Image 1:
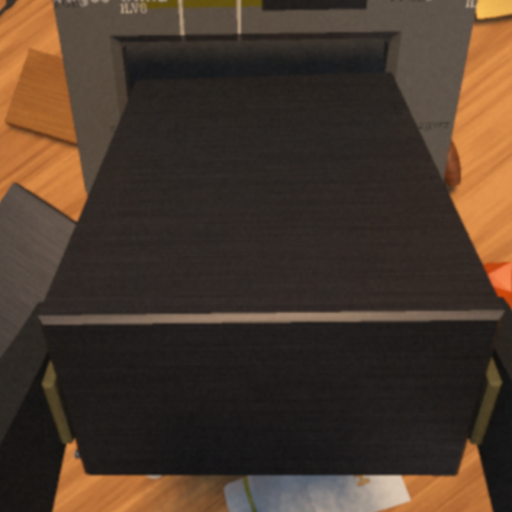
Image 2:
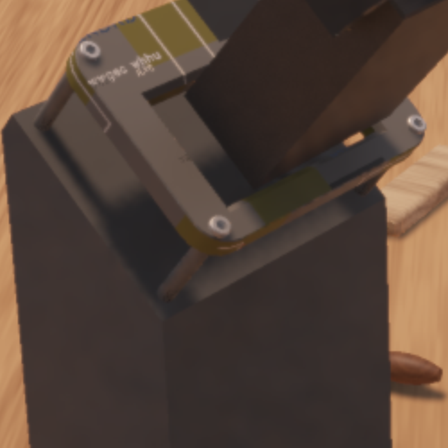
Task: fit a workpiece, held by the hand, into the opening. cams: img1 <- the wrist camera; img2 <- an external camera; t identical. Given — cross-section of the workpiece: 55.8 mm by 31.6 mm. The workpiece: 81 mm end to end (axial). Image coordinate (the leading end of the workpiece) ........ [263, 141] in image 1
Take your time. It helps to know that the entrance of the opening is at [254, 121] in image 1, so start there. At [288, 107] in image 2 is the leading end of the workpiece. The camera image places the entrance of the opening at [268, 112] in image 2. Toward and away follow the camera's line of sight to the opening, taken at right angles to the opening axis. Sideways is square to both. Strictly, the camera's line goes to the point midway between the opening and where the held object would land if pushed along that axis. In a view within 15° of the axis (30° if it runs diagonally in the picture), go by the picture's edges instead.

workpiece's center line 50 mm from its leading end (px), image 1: [265, 268]
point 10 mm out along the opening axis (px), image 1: [254, 138]
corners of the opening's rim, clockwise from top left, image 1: [119, 44], [391, 40], [373, 188], [136, 190]
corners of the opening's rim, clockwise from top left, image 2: [150, 96], [303, 30], [379, 127], [230, 203]
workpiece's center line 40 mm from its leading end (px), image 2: [358, 26]
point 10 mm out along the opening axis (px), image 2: [284, 92]
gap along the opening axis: 5.2 mm
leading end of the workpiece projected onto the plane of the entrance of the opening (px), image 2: [280, 118]
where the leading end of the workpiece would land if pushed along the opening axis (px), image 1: [263, 132]
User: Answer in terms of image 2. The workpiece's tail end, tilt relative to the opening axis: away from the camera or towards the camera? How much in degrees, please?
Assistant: towards, 1°
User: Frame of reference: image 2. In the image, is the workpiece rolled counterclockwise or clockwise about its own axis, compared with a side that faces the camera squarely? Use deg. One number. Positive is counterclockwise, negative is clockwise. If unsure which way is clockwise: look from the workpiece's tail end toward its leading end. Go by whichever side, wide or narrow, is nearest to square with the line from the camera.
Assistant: -17
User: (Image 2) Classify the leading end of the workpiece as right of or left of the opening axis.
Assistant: right
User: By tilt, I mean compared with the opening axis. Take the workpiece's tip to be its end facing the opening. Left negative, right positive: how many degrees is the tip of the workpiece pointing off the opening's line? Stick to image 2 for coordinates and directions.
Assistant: -2°
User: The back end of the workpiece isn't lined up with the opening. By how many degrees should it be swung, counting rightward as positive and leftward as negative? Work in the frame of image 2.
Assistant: -2°
